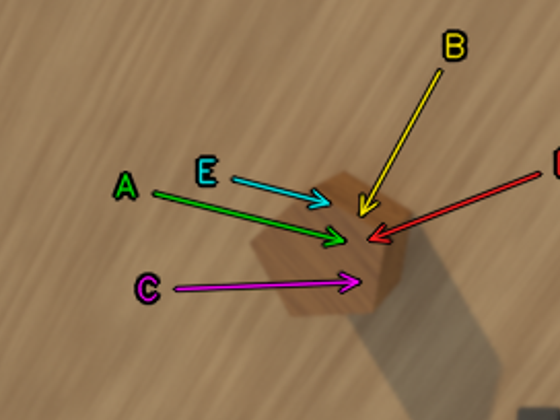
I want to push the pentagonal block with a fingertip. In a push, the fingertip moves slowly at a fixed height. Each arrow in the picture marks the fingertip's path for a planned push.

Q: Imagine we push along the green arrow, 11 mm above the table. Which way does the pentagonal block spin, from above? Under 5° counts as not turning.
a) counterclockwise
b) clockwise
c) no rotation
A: c
